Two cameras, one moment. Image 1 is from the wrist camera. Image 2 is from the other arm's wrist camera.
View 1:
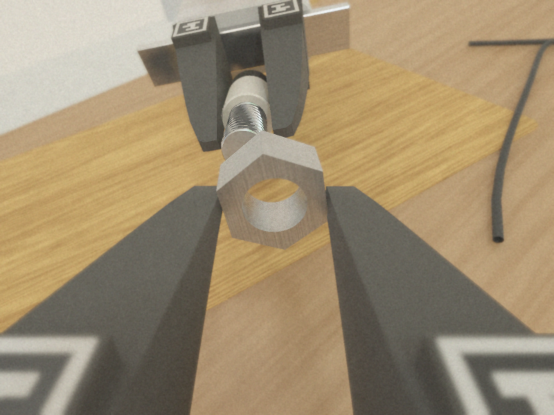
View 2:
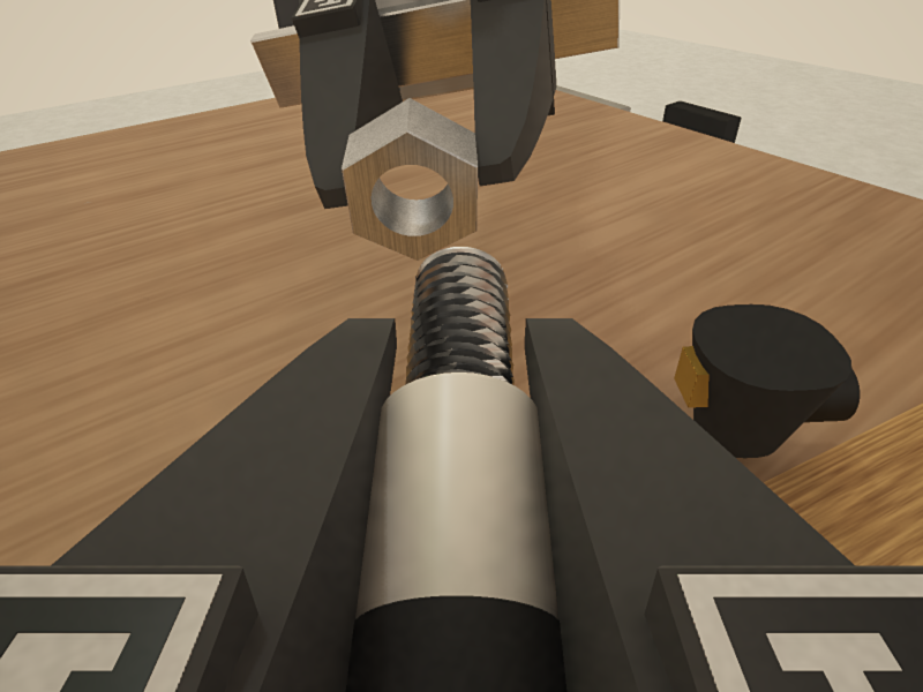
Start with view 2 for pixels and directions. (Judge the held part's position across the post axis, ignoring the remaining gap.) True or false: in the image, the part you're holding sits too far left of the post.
True

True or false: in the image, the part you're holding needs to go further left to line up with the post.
False

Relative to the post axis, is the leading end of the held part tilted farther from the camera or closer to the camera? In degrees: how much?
closer, 1°

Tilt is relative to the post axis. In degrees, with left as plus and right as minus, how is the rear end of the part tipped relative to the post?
+2°

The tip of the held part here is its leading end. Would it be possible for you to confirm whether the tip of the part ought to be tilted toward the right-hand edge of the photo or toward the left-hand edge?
It ought to be tilted toward the left-hand edge.

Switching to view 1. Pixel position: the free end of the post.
[243, 150]

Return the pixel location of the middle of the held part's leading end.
[272, 178]

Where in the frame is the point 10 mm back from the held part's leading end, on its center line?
[274, 198]

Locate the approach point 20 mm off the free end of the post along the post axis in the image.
[239, 180]

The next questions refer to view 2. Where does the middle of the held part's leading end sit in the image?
[412, 202]

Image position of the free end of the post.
[460, 280]

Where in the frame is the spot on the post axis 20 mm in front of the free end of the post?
[461, 212]

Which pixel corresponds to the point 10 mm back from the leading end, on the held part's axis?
[414, 175]

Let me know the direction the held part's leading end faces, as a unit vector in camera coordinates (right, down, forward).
[0.03, 0.72, -0.69]

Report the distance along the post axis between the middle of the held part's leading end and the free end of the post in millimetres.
23 mm

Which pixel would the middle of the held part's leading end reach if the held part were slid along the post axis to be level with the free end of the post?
[404, 278]

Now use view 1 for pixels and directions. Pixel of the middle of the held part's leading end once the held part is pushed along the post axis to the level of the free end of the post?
[271, 144]

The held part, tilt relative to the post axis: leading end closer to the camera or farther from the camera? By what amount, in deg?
closer, 1°

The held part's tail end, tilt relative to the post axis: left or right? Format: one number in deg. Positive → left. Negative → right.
-2

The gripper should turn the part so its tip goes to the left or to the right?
So the tip goes to the right.
